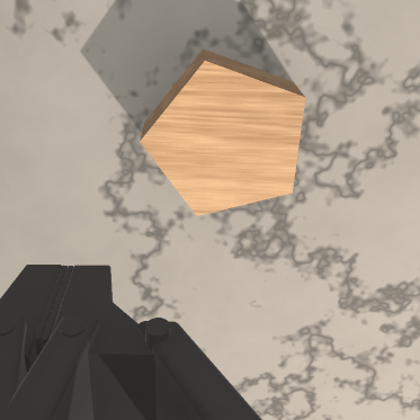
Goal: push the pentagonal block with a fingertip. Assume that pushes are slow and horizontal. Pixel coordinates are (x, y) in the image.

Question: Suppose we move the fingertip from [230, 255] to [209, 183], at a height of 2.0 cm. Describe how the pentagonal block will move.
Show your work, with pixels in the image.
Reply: In the image, it goes mostly up.
The center of mass is at [225, 134]. Projected to the push's height, it's at [226, 138].
The push's line passes left of the center of mass.
Pushing up, left of the center of mass, turns it clockwise.
Answer: It slides, and turns clockwise by about 20° (seen from above).
